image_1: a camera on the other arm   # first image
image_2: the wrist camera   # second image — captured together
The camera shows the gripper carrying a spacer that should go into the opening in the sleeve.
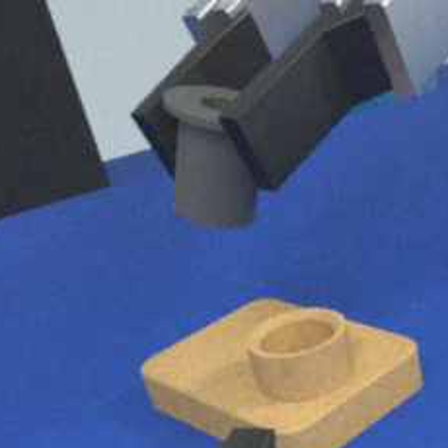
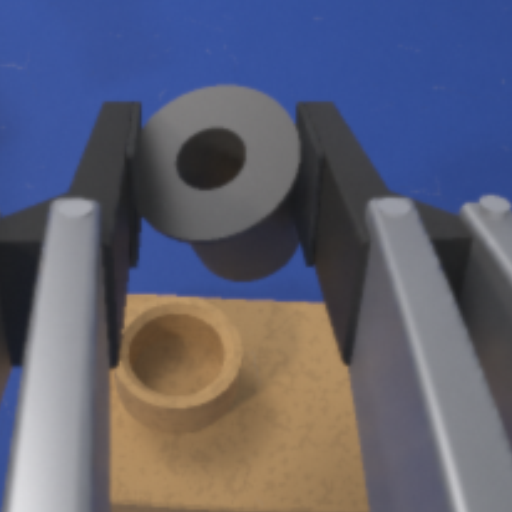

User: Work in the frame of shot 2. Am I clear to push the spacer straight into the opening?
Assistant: Not yet. Swing the spacer's rear end 16.2 degrees right and 13.4 degrees to the far side, pivoting on its lower end. Move the spacer 15 mm left and 7 mm to the near side. Then slide it straight in.
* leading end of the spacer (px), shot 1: (215, 211)
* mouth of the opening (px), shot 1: (295, 331)
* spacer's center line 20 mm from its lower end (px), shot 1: (221, 142)
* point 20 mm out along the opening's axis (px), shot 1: (281, 272)
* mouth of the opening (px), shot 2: (176, 349)
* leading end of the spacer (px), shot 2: (247, 230)
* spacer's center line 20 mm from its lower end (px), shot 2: (224, 185)
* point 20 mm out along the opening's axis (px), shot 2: (176, 306)
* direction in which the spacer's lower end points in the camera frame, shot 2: [0.29, 0.53, 0.79]
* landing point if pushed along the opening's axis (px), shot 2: (236, 328)
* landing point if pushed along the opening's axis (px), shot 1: (249, 332)
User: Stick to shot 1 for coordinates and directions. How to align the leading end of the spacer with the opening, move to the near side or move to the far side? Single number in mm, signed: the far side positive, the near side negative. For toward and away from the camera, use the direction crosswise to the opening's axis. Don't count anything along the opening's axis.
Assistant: -8
